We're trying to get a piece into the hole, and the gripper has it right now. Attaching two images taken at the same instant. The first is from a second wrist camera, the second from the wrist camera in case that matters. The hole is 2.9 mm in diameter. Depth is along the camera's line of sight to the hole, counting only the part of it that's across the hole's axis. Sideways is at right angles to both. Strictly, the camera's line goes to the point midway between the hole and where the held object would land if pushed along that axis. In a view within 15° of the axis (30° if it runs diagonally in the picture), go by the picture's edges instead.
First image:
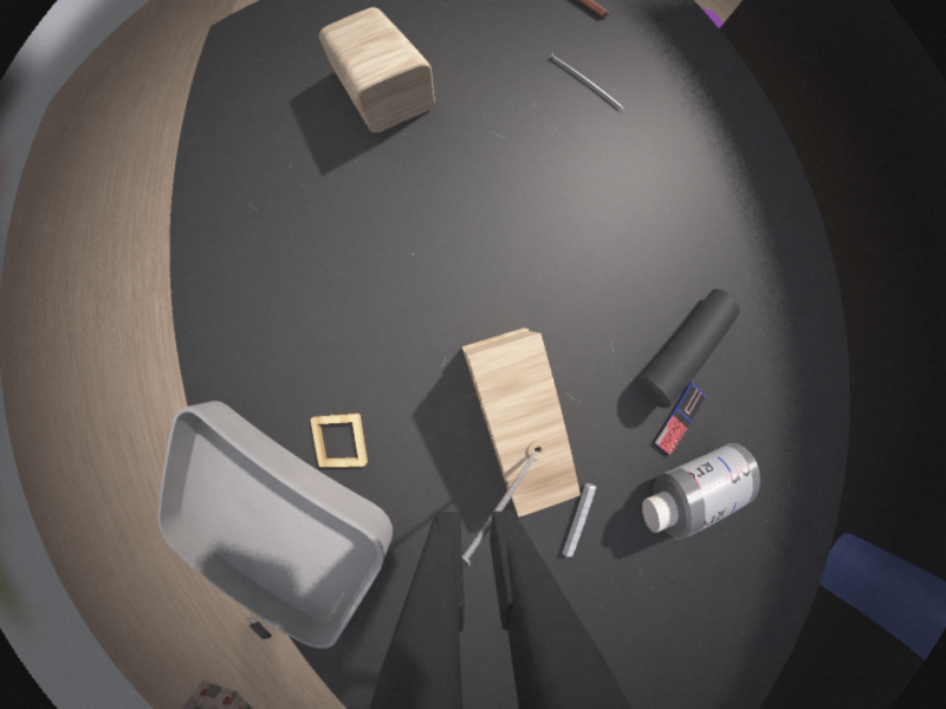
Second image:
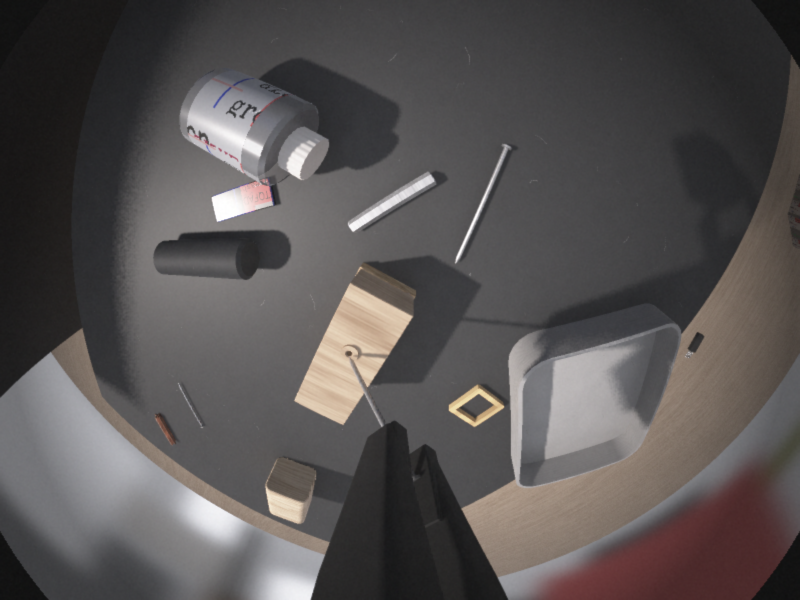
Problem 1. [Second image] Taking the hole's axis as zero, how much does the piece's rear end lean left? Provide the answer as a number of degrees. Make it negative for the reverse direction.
-33
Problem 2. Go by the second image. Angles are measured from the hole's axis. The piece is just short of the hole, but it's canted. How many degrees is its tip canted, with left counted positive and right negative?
+33°
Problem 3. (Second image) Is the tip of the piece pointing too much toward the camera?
Yes
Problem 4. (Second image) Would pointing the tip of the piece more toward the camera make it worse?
Yes
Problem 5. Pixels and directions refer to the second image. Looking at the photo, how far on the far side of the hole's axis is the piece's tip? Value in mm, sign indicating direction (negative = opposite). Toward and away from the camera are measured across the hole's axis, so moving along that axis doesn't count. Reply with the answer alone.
0.7
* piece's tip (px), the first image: (536, 450)
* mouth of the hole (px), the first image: (537, 450)
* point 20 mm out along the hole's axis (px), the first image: (551, 471)
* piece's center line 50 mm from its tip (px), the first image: (482, 533)
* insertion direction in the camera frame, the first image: [-0.06, -0.11, 0.99]
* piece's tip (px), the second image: (349, 357)
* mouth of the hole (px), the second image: (349, 354)
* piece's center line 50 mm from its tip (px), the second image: (397, 450)
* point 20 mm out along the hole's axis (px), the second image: (339, 379)
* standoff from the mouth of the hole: 1.2 mm
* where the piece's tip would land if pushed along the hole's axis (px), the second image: (350, 355)
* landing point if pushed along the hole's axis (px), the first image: (535, 449)
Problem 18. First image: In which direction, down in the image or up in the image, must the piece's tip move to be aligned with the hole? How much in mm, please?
down, 0.4 mm
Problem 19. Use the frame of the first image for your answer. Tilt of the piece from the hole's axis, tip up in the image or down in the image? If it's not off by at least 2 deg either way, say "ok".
up
